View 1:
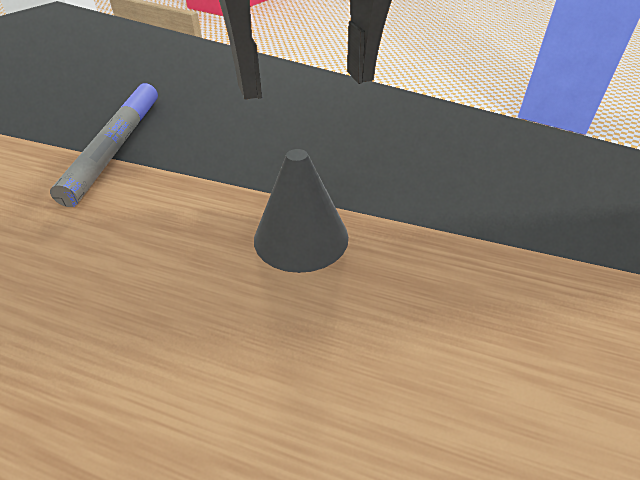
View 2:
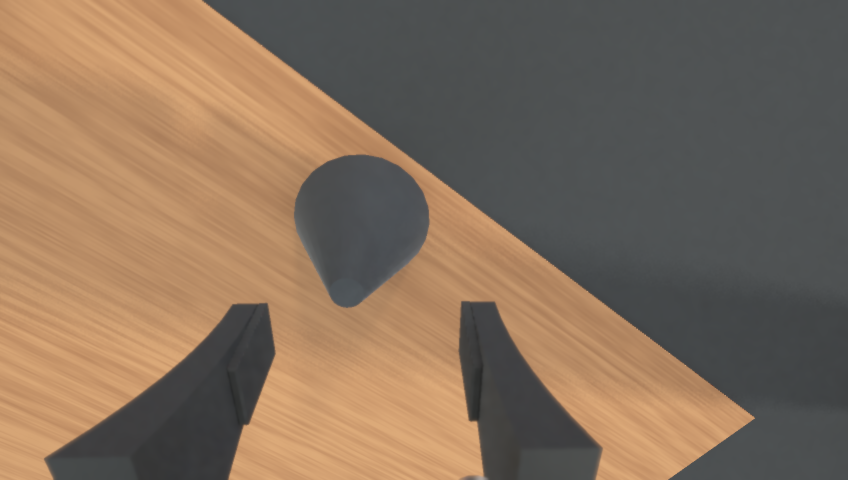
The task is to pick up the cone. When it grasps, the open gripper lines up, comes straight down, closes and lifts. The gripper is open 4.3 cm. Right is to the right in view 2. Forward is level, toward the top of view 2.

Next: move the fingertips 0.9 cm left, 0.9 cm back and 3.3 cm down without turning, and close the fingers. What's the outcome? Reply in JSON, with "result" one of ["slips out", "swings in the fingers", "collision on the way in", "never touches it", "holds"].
{"result": "holds"}

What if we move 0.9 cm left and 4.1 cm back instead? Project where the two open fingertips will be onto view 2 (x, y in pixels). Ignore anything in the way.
(259, 455) and (421, 452)

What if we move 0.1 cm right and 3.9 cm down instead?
(309, 250) and (451, 249)

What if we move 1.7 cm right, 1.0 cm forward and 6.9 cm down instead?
(367, 186) and (489, 186)

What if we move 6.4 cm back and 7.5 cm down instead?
(337, 345) and (438, 344)

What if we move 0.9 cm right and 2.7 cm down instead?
(328, 270) and (482, 269)

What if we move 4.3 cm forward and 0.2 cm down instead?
(244, 142) and (465, 142)

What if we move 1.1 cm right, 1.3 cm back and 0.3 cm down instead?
(328, 361) and (501, 359)

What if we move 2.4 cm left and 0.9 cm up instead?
(146, 355) and (350, 352)
